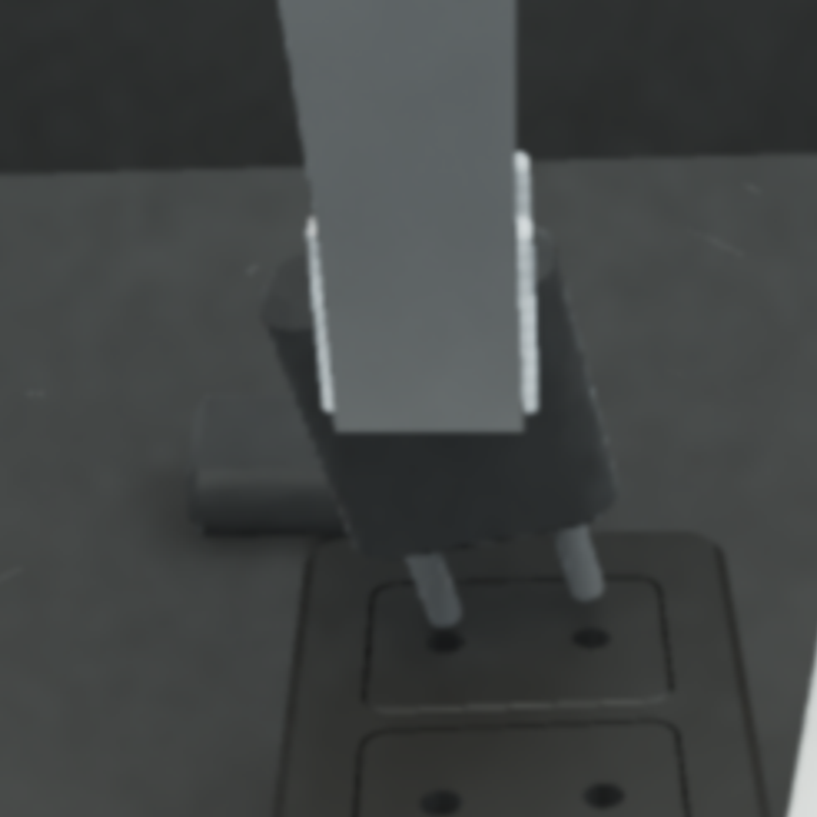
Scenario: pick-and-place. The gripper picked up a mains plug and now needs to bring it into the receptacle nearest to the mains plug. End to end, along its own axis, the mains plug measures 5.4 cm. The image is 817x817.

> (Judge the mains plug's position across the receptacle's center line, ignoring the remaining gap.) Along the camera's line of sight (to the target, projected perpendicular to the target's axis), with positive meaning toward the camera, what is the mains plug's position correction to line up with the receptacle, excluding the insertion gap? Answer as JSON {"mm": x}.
{"mm": 5}

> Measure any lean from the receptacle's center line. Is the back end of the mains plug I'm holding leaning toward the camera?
Yes.

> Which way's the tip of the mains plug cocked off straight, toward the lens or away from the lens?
Away

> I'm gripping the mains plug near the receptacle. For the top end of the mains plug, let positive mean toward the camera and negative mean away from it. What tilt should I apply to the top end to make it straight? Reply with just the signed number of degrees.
-10

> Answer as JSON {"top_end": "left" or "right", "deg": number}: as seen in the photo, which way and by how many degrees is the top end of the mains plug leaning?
{"top_end": "left", "deg": 11}

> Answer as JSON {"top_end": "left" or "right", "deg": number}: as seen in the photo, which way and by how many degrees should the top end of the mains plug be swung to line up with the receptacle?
{"top_end": "right", "deg": 11}

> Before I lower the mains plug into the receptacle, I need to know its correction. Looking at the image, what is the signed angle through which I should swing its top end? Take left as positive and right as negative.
-11°
